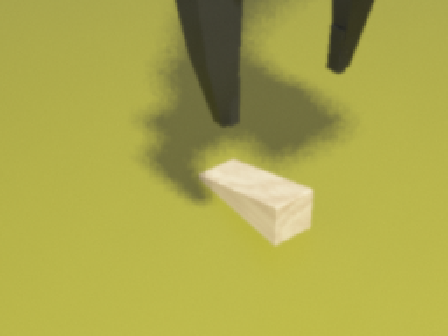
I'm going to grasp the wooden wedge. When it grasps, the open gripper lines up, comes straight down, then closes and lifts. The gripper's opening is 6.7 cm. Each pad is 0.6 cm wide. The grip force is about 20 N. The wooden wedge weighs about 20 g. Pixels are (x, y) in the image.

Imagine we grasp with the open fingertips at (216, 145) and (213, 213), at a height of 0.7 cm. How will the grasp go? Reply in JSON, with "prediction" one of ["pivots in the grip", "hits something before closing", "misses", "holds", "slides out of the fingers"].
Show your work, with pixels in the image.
Way in: clear.
The fingers overlap it by 0.3 cm from their tips.
They meet a corner or a slope.
That's too steep for friction to hold.
Answer: {"prediction": "slides out of the fingers"}
